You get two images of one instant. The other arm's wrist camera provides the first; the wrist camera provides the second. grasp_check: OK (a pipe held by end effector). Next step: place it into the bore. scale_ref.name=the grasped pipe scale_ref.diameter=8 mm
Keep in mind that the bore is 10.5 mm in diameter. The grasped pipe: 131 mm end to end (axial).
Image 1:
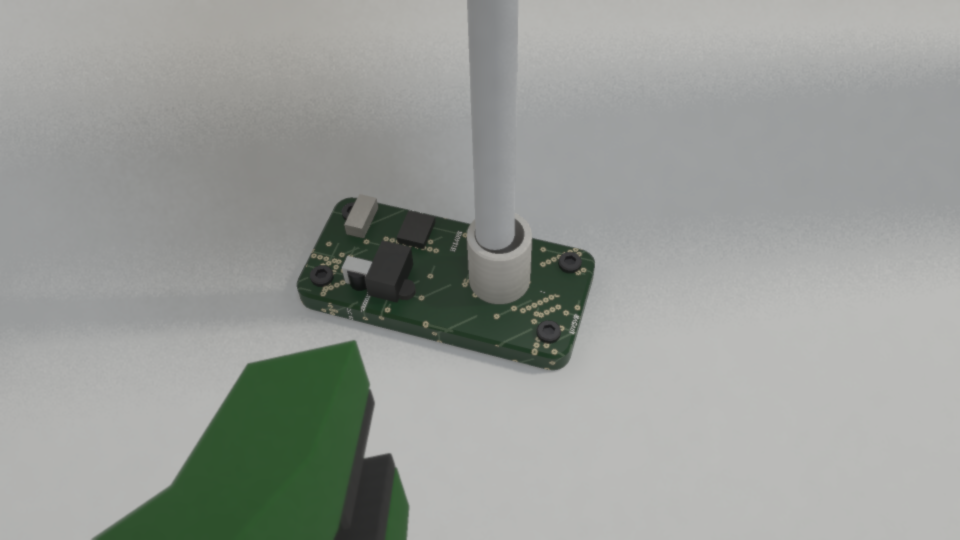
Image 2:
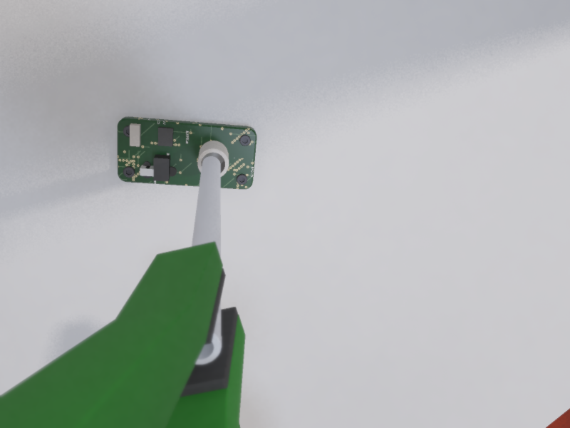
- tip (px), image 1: (495, 234)
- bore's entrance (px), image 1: (499, 233)
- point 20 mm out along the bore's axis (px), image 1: (499, 169)
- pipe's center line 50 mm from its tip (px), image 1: (493, 47)
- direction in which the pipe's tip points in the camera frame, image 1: [0.02, 0.58, 0.82]
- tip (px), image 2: (211, 165)
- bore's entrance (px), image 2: (213, 164)
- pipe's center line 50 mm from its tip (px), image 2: (208, 203)
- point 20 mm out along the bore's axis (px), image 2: (212, 177)
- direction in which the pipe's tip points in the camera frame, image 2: [-0.11, -0.35, 0.93]
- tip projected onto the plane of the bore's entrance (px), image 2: (211, 165)
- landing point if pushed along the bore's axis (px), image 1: (495, 234)
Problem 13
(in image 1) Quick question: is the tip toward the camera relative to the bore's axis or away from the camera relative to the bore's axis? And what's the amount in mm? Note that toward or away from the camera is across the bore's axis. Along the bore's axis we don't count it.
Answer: 0 mm
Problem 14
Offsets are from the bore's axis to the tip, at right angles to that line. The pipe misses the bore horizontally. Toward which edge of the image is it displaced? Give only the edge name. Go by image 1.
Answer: left
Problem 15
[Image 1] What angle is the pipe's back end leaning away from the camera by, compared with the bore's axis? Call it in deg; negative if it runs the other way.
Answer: 0
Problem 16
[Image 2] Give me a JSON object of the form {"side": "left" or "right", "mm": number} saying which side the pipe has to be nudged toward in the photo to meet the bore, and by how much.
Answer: {"side": "right", "mm": 1}
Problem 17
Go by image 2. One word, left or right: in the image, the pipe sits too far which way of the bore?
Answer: left
